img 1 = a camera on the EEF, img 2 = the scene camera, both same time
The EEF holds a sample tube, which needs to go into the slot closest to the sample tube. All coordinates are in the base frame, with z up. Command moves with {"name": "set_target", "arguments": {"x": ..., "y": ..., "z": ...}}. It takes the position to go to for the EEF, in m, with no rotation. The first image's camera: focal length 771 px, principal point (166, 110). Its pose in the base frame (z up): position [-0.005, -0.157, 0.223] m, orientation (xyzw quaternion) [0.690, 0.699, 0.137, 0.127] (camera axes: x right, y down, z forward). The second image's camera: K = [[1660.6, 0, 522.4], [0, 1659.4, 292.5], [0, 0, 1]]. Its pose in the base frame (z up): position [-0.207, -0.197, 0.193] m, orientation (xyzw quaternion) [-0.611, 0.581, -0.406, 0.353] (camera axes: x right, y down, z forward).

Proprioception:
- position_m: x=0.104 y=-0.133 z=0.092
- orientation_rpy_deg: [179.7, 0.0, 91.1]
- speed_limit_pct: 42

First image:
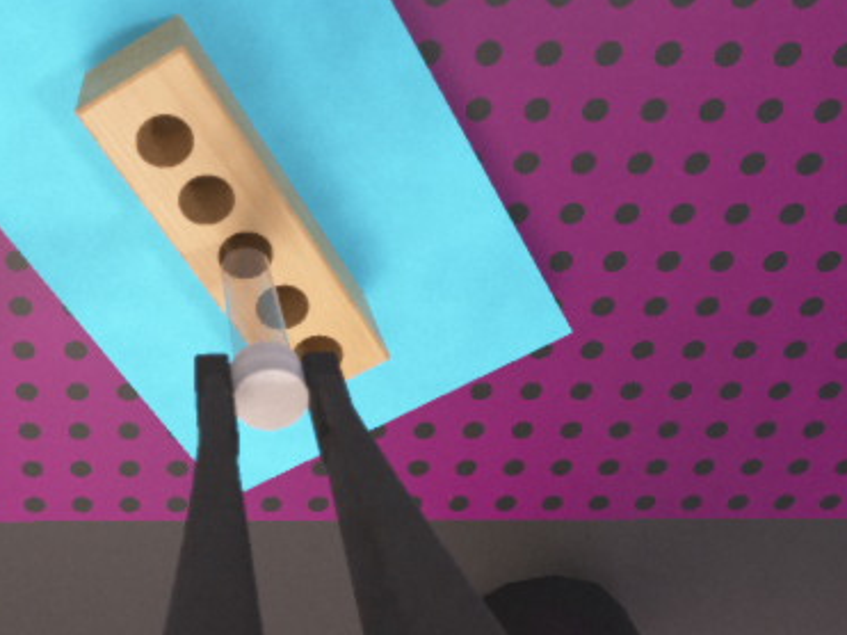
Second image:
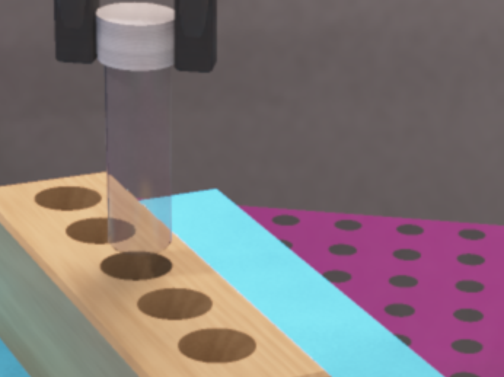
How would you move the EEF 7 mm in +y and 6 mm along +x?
{"name": "set_target", "arguments": {"x": 0.110, "y": -0.126, "z": 0.092}}
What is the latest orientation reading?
[179.7, 0.0, 91.1]
